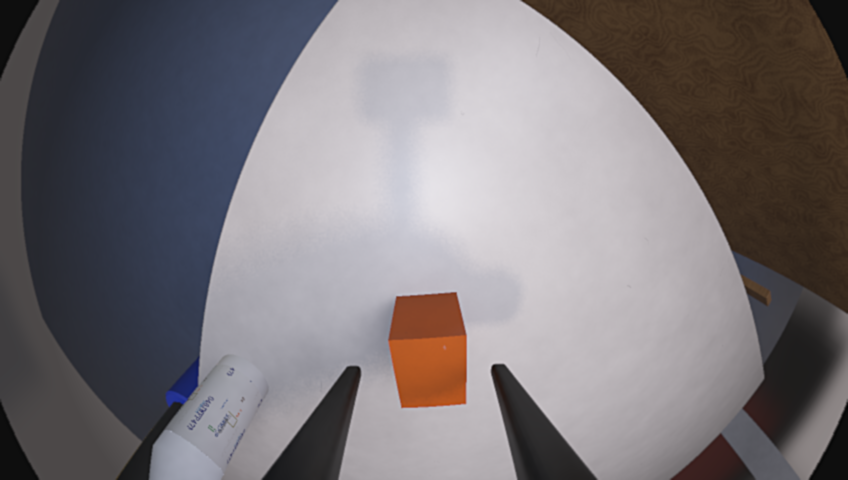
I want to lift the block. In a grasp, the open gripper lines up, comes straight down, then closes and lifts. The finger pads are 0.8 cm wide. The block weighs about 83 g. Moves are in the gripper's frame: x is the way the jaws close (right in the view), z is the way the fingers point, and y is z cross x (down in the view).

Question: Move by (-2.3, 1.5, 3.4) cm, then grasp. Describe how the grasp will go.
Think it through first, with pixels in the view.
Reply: Open fingertips: (338, 349) and (439, 351)
Their height above the table: 2.3 cm
Way in: a finger hits the block at (448, 373).
Answer: A finger hits the block on the way in.

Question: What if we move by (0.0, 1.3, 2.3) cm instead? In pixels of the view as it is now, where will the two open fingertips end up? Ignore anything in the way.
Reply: (371, 360) and (480, 359)

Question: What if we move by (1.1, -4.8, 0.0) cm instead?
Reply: (373, 280) and (527, 277)

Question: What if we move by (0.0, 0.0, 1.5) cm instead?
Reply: (366, 352) and (485, 350)

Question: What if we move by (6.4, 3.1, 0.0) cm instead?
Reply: (486, 408) and (585, 391)

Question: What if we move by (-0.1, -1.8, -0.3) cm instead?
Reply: (353, 347) and (495, 345)

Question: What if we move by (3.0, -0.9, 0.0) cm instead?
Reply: (422, 357) and (550, 348)

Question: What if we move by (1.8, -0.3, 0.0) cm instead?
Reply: (398, 367) and (527, 360)
